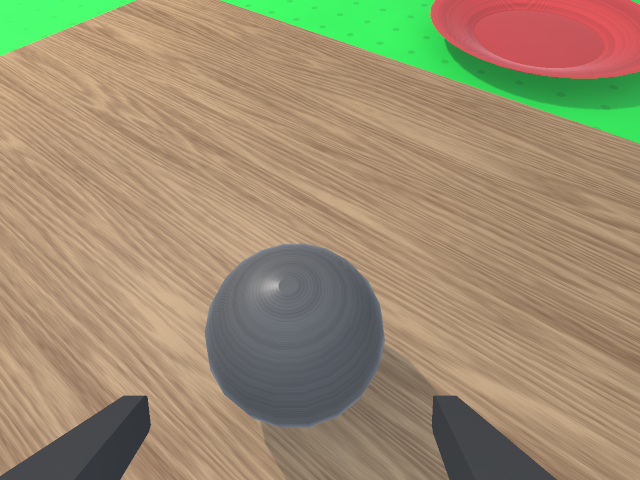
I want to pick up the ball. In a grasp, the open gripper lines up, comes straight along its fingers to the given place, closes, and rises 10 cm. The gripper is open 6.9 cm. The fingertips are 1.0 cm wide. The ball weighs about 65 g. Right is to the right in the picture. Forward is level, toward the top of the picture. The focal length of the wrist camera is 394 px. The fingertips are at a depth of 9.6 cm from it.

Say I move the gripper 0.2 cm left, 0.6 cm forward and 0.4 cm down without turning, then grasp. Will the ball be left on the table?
Yes

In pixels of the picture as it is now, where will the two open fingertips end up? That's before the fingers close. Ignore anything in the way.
(153, 392) and (417, 392)

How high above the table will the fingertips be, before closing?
4.8 cm
